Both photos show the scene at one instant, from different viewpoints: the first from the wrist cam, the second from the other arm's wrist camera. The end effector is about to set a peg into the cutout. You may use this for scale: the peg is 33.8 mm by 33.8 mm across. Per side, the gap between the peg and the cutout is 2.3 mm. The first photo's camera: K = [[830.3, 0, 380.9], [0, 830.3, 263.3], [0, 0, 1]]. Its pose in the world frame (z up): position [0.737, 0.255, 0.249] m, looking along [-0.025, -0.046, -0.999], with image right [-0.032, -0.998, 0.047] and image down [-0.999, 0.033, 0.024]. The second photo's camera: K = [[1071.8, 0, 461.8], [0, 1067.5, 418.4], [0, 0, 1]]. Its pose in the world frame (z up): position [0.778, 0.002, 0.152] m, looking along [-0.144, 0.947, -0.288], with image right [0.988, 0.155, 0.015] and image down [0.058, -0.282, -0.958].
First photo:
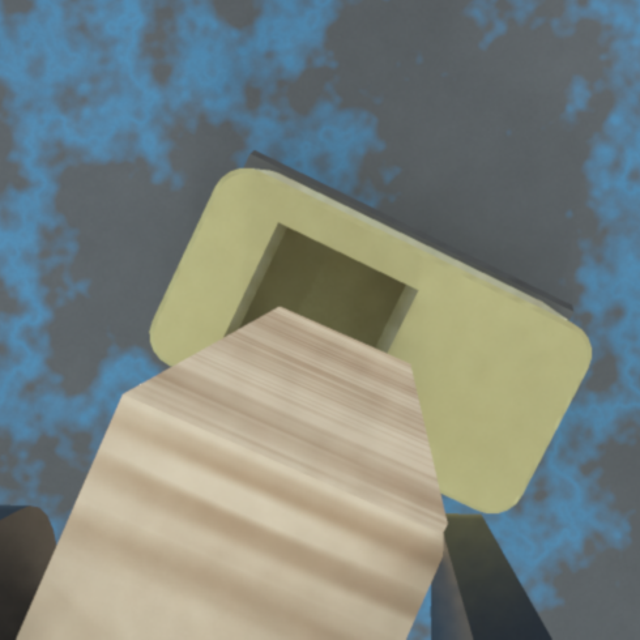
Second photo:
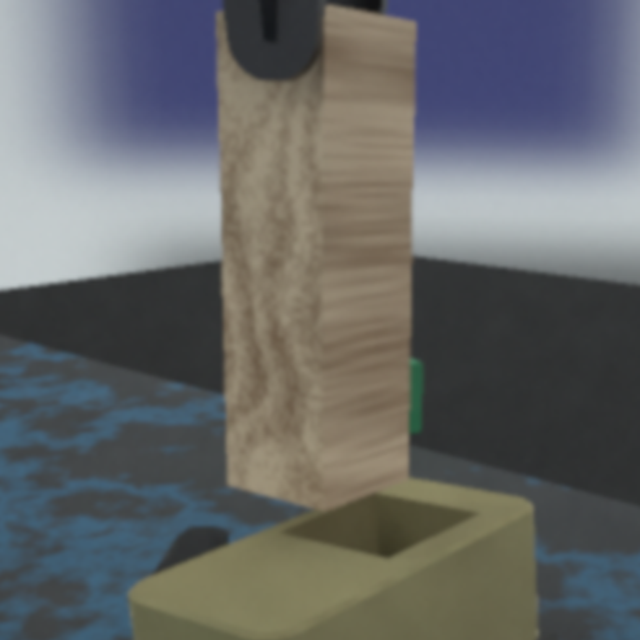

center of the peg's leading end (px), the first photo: x=316, y=400
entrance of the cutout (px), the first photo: x=315, y=325
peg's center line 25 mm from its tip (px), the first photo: x=306, y=422
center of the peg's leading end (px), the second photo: x=319, y=482
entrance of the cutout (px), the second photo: x=380, y=522
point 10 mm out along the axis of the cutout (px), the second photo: x=378, y=487
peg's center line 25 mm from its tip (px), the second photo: x=318, y=391
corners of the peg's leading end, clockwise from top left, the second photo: x=227, y=485, x=314, y=457, x=407, y=480, x=324, y=511
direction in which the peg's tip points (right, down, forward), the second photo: [-0.03, 0.97, 0.24]
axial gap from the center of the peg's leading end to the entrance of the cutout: 11.5 mm
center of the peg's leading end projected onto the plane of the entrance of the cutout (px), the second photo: x=322, y=523
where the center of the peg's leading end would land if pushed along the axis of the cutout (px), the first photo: x=319, y=388
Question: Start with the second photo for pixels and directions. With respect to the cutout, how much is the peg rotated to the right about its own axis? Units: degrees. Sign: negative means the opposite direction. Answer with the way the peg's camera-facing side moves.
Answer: 2
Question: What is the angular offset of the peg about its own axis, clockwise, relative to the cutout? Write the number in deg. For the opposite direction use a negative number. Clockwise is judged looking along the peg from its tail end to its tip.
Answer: -2
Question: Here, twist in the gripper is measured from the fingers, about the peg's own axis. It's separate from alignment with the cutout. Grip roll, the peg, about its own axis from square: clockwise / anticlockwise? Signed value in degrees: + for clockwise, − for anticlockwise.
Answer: 23
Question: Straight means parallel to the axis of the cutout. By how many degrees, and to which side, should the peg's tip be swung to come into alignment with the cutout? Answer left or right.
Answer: 5 degrees, right
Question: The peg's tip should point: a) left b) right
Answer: b
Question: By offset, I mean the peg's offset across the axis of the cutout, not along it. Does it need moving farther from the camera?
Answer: No.
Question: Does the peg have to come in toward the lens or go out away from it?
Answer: in
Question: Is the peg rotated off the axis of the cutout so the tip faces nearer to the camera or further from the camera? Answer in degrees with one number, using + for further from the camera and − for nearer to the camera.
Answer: 1
